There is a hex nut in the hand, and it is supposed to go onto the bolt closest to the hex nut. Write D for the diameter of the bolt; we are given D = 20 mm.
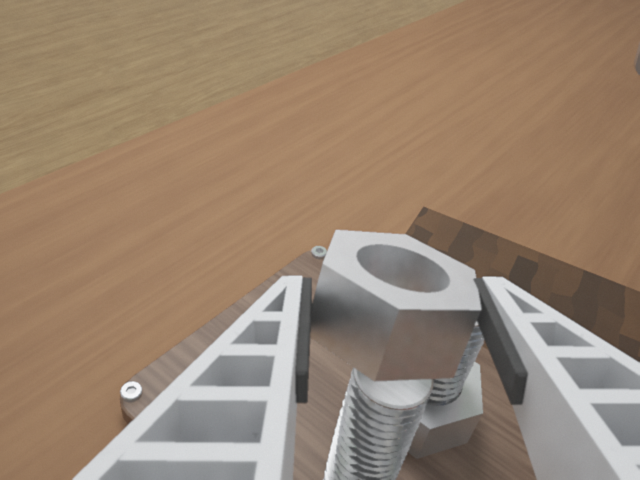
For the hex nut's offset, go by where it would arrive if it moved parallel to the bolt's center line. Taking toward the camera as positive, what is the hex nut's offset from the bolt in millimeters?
2 mm
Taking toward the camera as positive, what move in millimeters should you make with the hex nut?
-2 mm
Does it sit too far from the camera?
No.
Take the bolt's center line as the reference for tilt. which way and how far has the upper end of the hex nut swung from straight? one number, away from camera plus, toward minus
+17°
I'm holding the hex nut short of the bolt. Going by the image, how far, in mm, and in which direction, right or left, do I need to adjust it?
5 mm, right
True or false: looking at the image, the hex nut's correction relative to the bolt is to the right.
True
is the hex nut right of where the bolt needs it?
no
